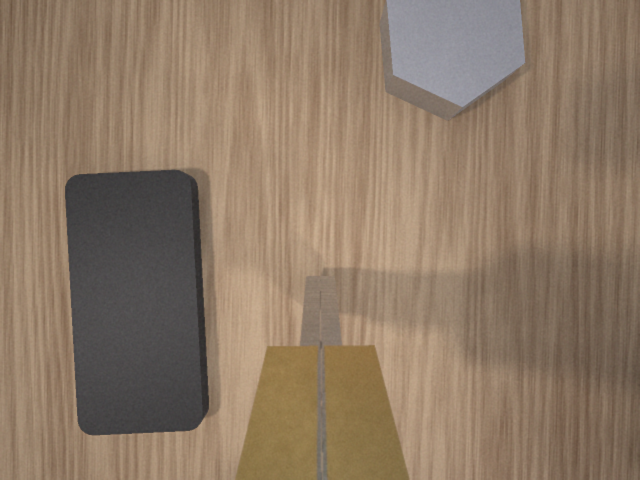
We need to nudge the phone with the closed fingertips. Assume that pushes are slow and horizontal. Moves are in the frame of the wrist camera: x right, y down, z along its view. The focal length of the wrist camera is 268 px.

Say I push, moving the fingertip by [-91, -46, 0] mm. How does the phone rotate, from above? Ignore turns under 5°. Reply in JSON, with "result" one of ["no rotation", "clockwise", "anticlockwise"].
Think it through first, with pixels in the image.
The push goes from [320, 292] to [151, 207].
In the image, it goes mostly left.
The center of mass is at [139, 301].
The push's line passes above the center of mass.
Pushing left, above the center of mass, turns it counterclockwise.
Answer: {"result": "anticlockwise"}
